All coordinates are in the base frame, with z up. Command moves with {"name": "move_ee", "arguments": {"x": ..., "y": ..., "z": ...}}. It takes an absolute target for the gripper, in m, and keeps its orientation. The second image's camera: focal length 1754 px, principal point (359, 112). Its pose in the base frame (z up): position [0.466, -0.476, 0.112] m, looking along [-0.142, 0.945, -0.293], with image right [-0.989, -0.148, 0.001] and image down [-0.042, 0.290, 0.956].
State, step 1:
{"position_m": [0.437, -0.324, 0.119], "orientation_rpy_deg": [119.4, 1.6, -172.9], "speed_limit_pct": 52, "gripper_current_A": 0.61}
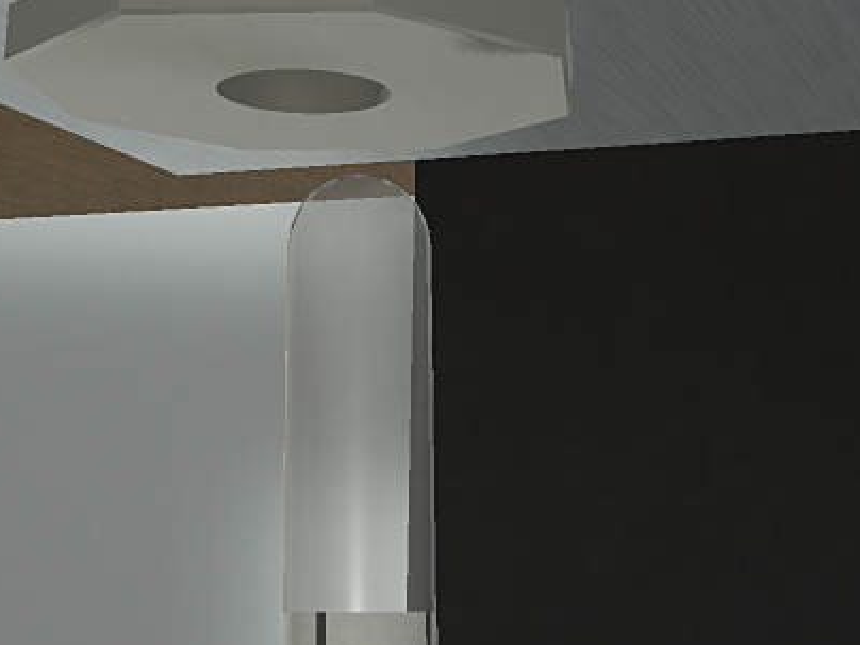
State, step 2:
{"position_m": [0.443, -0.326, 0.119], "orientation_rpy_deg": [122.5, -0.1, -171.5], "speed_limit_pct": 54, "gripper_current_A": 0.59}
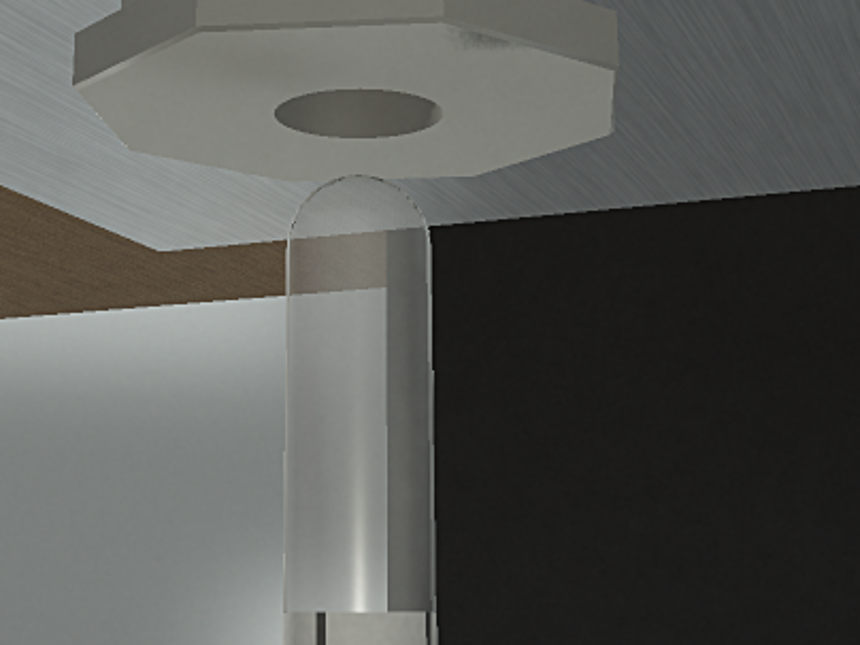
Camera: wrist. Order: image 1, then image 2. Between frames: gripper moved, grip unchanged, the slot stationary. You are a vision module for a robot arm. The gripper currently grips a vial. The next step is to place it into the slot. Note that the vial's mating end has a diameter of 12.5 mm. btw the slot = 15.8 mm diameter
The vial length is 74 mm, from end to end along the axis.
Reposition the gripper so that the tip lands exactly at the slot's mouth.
{"name": "move_ee", "arguments": {"x": 0.442, "y": -0.319, "z": 0.111}}
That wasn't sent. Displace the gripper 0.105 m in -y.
{"name": "move_ee", "arguments": {"x": 0.443, "y": -0.431, "z": 0.119}}
